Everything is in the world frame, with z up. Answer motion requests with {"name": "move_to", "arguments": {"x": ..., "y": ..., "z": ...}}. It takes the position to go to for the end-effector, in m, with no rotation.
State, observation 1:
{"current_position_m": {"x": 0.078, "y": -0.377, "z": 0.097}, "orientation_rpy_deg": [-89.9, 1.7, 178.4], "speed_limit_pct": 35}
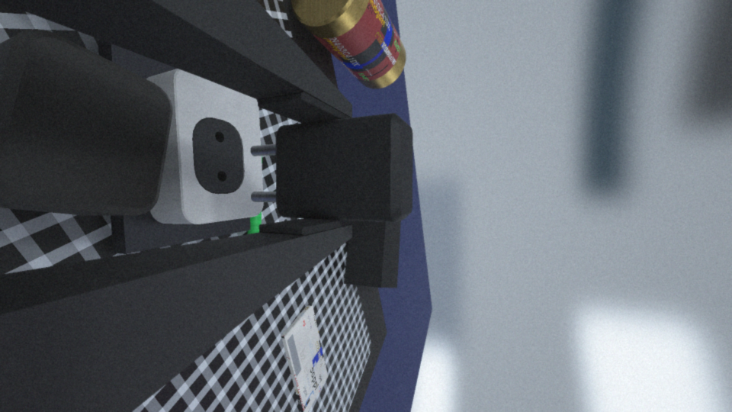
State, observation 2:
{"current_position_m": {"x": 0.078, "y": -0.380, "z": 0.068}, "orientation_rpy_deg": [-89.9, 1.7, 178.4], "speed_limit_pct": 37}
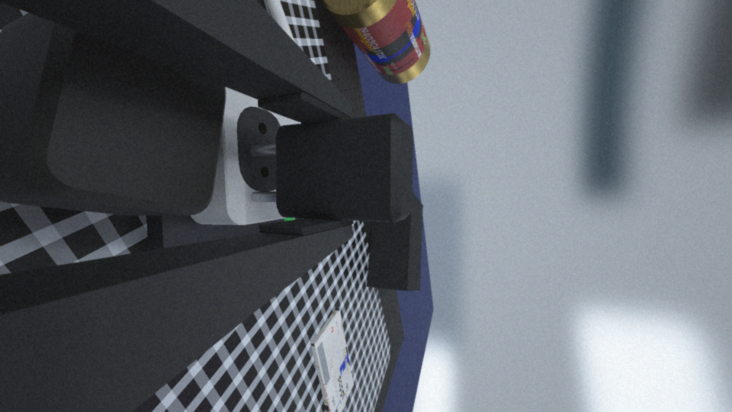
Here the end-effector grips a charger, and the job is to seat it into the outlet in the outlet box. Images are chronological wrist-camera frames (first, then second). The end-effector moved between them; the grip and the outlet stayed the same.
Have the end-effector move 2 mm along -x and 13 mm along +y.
{"name": "move_to", "arguments": {"x": 0.076, "y": -0.367, "z": 0.068}}

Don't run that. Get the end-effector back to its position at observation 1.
{"name": "move_to", "arguments": {"x": 0.078, "y": -0.377, "z": 0.097}}

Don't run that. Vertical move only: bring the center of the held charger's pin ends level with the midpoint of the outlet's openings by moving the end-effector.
{"name": "move_to", "arguments": {"x": 0.078, "y": -0.380, "z": 0.068}}
